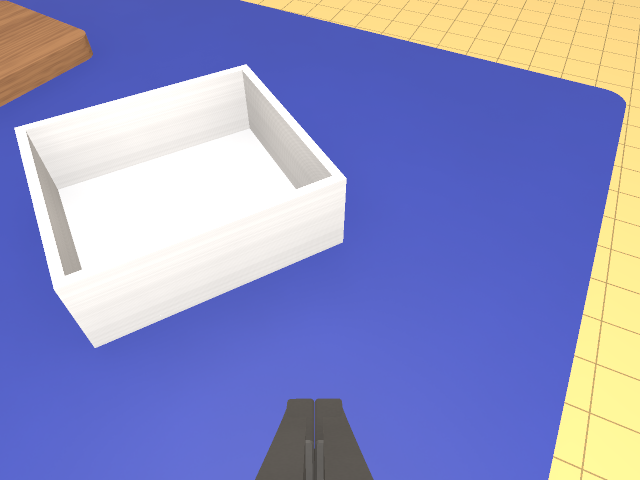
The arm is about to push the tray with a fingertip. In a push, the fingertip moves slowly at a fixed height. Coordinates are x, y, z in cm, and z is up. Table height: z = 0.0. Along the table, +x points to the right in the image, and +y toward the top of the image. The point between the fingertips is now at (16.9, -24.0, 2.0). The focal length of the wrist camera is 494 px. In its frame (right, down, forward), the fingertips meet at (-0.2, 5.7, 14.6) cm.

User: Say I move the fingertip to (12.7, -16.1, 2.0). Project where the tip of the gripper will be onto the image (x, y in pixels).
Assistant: (212, 231)

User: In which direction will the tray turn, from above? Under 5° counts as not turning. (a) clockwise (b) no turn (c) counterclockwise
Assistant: b

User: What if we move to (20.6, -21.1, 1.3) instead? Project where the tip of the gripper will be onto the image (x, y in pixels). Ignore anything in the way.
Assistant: (423, 351)

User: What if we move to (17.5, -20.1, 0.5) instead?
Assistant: (331, 338)

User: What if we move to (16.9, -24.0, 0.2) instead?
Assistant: (315, 450)

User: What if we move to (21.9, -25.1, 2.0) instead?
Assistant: (493, 468)
